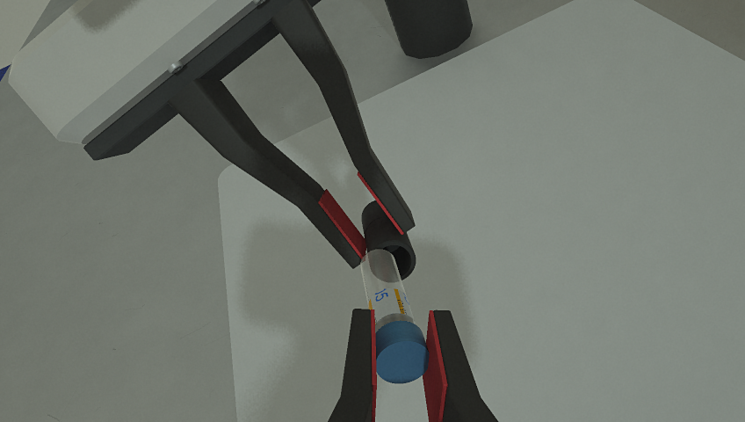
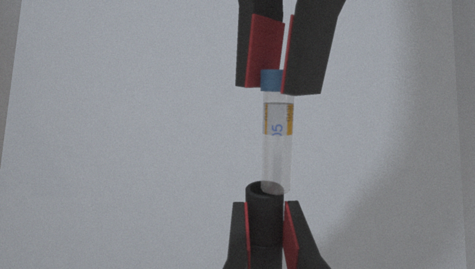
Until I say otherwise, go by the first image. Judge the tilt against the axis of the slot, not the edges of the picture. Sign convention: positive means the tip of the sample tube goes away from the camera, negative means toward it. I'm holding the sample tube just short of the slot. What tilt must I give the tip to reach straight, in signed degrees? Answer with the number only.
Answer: 7

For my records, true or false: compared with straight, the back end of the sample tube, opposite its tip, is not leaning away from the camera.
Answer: False

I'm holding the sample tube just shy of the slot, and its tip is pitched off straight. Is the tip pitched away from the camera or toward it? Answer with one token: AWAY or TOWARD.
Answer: TOWARD

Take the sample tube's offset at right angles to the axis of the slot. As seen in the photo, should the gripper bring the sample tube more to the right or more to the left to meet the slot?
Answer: It should bring it more to the right.

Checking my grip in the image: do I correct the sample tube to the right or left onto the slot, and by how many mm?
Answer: Right, 5.2 mm

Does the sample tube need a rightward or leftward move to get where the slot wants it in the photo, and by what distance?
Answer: Rightward, 5.2 mm

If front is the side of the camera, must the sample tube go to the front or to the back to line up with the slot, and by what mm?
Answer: To the back, 1.6 mm.

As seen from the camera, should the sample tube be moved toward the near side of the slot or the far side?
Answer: far

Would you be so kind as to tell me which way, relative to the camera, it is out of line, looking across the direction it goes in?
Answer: Toward the camera
